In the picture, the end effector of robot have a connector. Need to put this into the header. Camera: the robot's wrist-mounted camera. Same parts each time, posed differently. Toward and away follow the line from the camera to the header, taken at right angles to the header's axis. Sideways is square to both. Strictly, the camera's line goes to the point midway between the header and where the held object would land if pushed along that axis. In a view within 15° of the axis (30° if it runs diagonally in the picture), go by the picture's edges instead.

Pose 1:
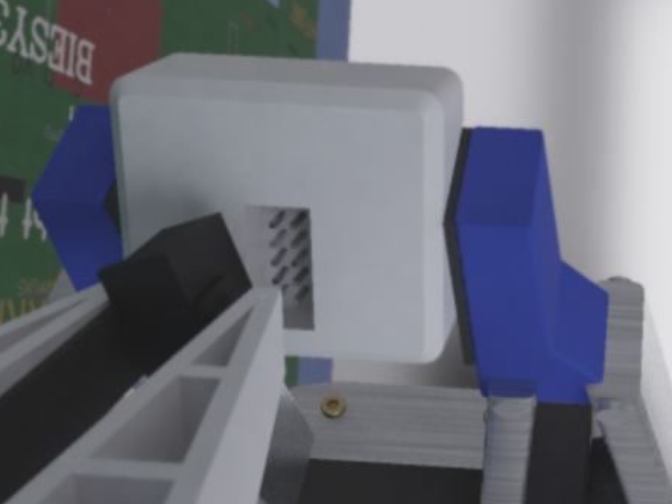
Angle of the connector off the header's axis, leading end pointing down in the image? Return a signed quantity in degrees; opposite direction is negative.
-1
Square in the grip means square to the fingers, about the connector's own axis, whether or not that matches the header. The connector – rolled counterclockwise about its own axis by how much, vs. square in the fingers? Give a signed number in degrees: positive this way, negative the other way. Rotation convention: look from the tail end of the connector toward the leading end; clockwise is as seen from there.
+20
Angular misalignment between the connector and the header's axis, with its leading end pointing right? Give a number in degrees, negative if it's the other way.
0
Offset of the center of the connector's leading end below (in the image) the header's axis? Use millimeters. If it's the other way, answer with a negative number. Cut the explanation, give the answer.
0
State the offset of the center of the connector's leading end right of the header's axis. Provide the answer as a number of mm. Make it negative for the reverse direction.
-6
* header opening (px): (279, 268)

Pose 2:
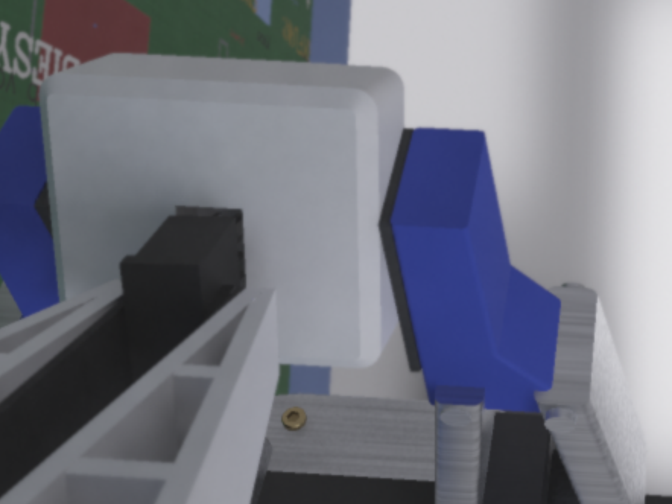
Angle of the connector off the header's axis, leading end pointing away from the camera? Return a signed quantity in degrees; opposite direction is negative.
+1
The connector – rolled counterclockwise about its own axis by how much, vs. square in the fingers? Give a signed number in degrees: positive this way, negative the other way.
0
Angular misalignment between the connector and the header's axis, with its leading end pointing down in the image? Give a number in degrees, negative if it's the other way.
-7
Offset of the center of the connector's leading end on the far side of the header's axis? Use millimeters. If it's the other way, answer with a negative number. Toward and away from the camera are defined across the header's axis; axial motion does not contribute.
0
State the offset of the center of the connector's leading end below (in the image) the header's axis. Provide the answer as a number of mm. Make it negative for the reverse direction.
0
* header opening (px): (212, 271)

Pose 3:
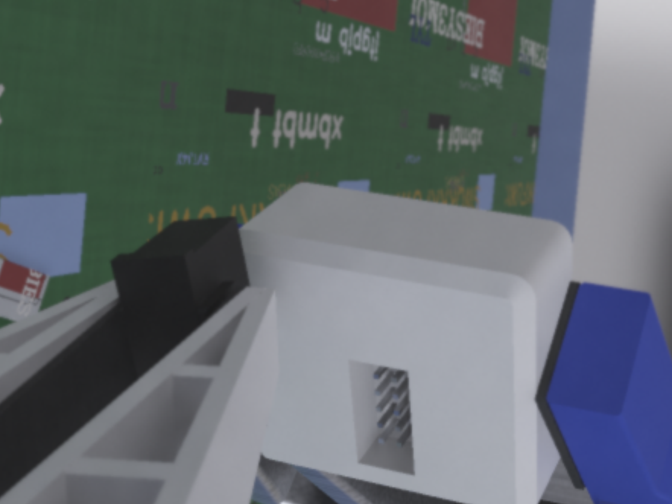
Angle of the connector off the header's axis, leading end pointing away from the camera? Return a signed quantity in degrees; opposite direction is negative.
+15
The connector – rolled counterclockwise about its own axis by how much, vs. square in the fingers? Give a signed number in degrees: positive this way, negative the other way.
+8
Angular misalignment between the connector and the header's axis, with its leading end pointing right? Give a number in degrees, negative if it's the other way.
-5
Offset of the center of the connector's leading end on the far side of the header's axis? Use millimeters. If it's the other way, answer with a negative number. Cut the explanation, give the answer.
-3
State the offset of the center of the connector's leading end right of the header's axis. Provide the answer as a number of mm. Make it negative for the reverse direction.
-26
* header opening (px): (382, 418)

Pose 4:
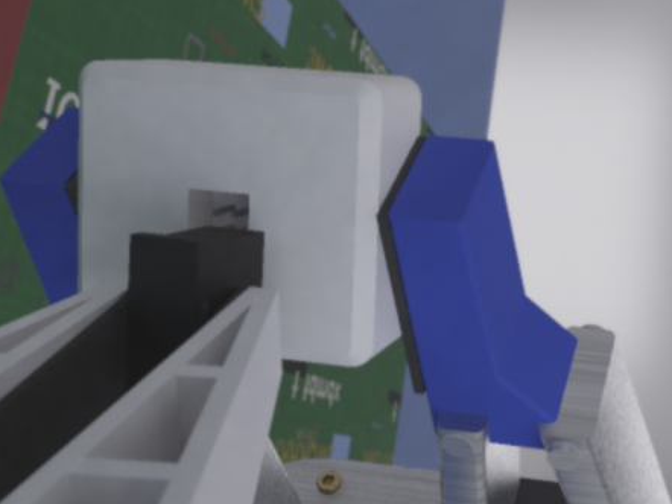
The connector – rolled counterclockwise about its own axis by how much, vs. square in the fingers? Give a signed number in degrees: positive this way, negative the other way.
-1
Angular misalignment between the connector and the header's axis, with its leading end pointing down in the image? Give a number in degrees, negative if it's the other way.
+3
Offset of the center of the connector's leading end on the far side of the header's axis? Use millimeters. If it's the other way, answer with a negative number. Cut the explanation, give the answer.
-2
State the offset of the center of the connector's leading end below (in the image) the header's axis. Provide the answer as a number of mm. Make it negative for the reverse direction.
+5
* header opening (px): (217, 255)

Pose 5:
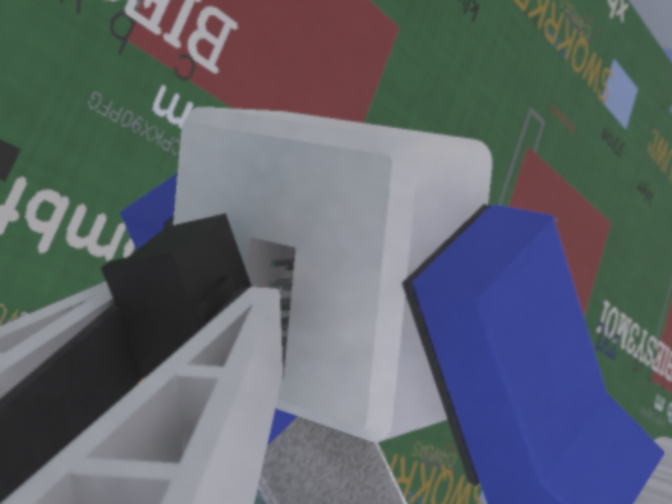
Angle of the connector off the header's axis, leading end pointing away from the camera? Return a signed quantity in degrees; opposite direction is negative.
+25
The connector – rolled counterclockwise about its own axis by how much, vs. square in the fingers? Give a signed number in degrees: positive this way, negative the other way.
+16
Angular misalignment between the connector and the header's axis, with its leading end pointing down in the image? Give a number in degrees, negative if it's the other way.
-20
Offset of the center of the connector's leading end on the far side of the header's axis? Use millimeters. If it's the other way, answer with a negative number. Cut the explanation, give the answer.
+2
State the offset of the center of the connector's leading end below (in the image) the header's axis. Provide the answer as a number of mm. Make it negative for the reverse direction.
-4
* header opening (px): (266, 307)

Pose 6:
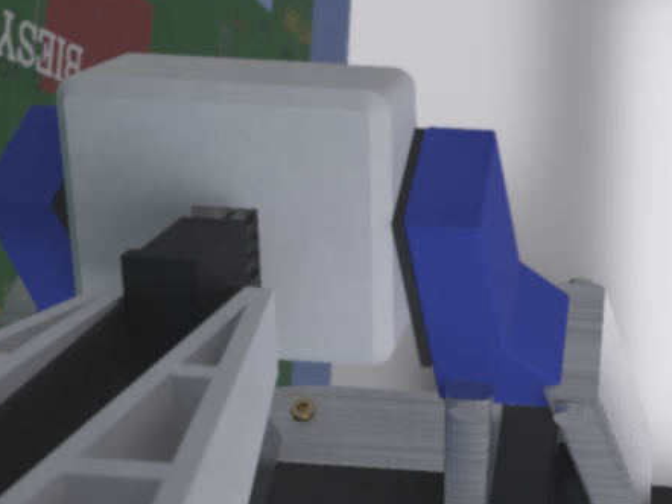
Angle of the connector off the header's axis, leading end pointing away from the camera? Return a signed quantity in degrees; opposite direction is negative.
0
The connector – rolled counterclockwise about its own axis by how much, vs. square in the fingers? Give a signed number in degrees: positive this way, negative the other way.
0
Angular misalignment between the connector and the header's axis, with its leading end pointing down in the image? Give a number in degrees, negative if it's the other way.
0
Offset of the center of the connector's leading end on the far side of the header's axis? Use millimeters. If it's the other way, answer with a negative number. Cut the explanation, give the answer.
0
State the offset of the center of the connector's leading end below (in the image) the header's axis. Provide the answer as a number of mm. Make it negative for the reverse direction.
0
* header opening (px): (227, 269)

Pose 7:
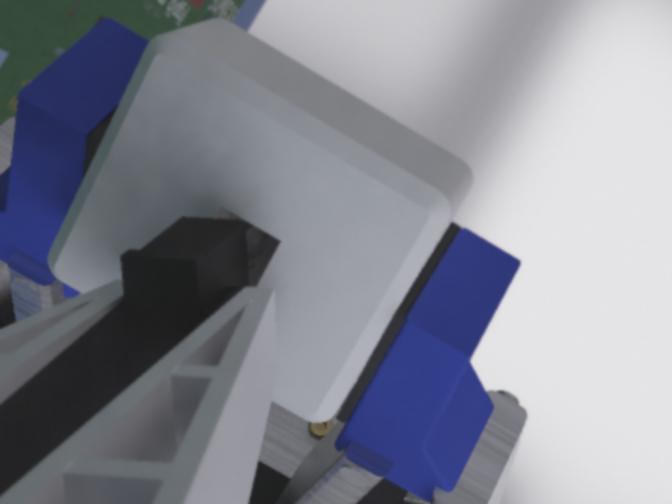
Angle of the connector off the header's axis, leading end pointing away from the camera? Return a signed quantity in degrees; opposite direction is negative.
+1
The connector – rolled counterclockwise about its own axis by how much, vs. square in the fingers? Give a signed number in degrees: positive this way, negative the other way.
0
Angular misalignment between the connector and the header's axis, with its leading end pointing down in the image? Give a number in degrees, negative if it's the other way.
-2
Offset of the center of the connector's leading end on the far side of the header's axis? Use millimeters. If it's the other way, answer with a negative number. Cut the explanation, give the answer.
0
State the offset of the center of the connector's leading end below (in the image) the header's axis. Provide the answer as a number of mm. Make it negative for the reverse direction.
0
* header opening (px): (222, 277)

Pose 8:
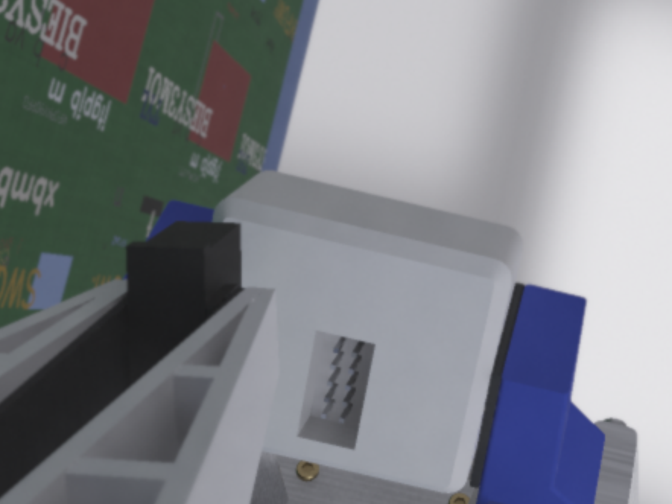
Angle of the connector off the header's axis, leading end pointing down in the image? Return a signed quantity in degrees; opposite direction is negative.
+4
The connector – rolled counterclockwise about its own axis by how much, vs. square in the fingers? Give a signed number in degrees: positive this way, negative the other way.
0
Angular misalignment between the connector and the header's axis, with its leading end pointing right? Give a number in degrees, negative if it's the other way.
-5
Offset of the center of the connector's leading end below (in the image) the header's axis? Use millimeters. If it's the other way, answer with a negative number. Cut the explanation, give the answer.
-20
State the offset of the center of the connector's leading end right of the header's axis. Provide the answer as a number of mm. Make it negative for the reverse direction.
-11
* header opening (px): (335, 391)
